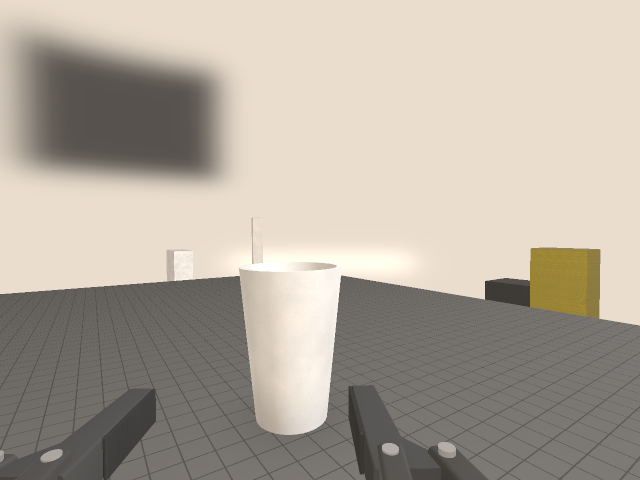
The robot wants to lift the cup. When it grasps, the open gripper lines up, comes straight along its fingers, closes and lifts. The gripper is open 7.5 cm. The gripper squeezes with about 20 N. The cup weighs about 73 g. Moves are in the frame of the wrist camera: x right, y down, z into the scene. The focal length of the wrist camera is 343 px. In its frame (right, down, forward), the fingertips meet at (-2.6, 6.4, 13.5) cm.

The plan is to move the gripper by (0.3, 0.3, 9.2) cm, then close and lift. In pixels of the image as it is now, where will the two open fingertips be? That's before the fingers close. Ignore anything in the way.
(226, 342) and (340, 340)

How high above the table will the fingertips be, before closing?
6.3 cm

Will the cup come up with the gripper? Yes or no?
No

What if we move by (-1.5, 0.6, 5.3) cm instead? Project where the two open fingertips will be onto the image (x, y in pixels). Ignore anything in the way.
(175, 369) and (313, 367)

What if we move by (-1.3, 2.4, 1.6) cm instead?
(144, 441) and (316, 437)
